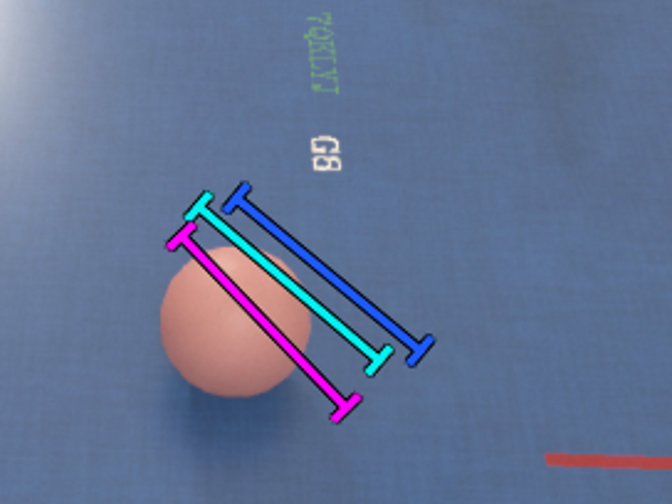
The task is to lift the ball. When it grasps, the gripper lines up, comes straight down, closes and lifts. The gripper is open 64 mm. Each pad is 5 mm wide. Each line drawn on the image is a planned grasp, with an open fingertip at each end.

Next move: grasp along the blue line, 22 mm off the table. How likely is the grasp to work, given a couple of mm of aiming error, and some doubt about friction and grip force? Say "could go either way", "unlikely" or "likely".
unlikely
